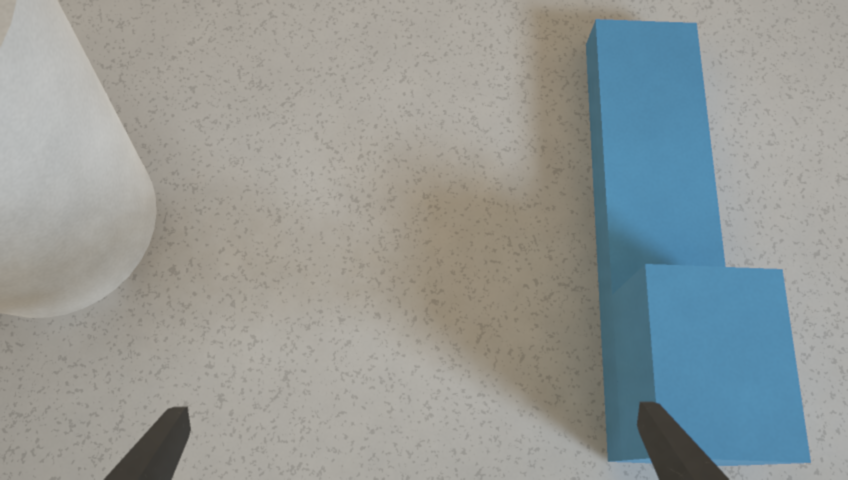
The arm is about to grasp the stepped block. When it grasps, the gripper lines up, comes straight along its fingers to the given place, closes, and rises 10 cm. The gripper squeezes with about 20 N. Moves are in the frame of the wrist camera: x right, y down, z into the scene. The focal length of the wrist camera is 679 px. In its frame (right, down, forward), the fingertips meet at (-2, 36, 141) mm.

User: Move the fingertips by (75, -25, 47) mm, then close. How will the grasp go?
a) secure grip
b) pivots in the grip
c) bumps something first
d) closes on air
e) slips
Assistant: a

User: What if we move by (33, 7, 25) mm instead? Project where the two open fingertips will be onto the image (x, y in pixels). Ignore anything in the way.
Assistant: (360, 420) and (740, 416)

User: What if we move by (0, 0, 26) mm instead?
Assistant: (226, 390) and (604, 386)

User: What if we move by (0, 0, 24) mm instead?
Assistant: (224, 391) and (606, 387)

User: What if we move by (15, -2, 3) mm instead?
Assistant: (264, 405) and (701, 401)

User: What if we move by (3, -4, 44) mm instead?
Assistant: (257, 362) and (599, 359)

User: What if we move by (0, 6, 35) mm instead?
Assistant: (236, 405) and (595, 401)
